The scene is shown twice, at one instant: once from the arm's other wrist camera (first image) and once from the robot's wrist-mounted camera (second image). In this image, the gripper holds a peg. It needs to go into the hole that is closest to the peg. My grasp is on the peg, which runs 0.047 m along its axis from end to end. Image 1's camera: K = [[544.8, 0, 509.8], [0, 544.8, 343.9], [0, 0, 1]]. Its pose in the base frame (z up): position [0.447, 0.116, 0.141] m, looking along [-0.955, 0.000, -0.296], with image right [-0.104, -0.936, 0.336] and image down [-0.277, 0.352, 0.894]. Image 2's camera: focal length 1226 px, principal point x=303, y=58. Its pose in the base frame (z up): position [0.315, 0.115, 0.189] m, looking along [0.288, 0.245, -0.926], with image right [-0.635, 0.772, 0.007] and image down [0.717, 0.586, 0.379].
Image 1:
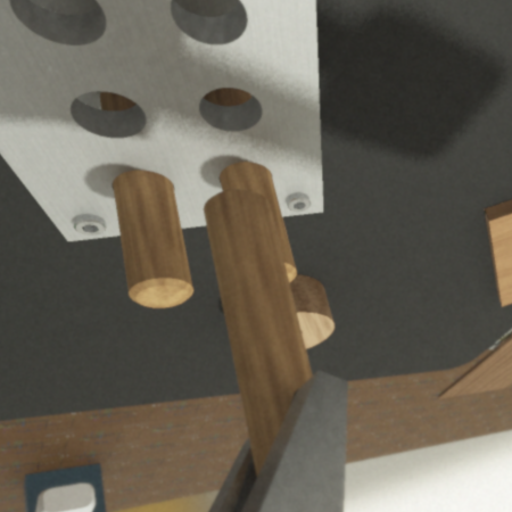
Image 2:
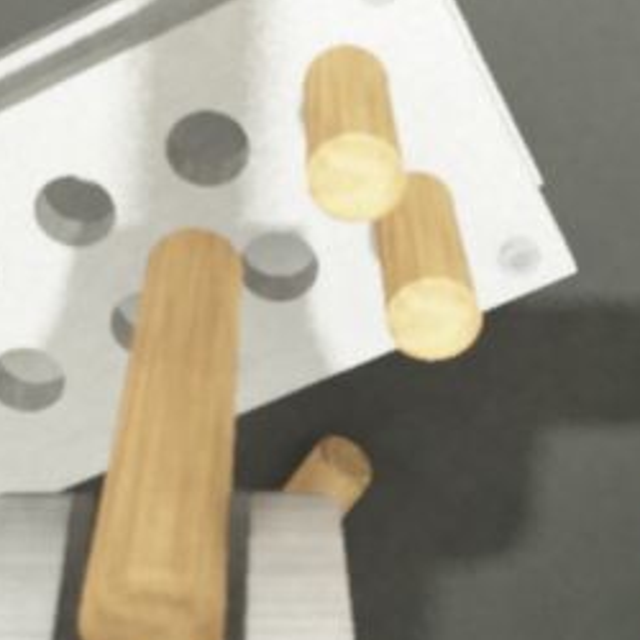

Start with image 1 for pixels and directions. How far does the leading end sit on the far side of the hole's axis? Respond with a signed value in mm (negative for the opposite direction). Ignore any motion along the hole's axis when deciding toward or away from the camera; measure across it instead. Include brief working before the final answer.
Image 1: leading end at x=236, y=204, hole at x=231, y=110
Image 2: leading end at x=195, y=265, hole at x=207, y=149
Let g be the gap along the axis, d the offset away from image 1's camera, and s the offset to the right in image 1
s ≈ -2.6 mm
In image 1 it looks 13.9 mm out along the axis: 0.71 g + 0.71 d + 0.01 s = 13.9
In image 2 it looks 12.0 mm out along the axis: 0.45 g - 0.53 d - 0.72 s = 12.0
Solving: g = 20.9 mm, d = -1.3 mm
=> -1.3
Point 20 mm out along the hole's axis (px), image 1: x=253, y=202
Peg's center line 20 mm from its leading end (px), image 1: x=261, y=313
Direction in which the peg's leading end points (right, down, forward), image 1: [-0.33, -0.90, 0.29]
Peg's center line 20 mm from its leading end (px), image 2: x=180, y=386
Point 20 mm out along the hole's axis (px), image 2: x=194, y=235
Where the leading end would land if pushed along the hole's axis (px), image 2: x=208, y=170
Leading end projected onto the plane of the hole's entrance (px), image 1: x=214, y=105
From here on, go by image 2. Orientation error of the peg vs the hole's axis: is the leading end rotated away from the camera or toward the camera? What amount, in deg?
0°
